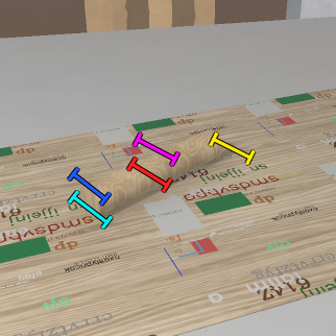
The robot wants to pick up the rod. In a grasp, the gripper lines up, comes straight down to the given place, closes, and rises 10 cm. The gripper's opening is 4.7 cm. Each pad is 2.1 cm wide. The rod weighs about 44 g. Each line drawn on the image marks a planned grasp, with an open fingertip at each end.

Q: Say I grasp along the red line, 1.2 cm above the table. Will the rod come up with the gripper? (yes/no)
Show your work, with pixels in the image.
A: Open fingertips: (131, 164) and (167, 185)
Way in: clear.
The fingers overlap it by 1.4 cm from their tips.
Width at the pads: 2.7 cm
Once gripped, the pads press on it head-on.
Weight: about 44 g
Center of mass: (155, 170), 0.7 cm horizontally from the middle of where it's gripped
The pads can hold that.
Answer: yes
